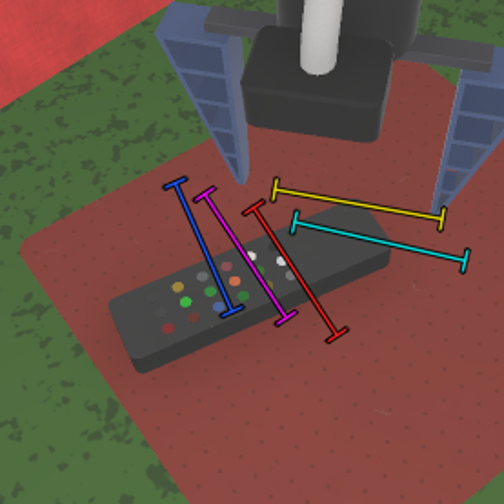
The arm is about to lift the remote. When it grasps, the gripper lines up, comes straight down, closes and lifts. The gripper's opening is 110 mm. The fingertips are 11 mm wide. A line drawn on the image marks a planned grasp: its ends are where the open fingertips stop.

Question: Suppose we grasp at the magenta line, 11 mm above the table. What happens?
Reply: It's held firmly, and lifts cleanly.
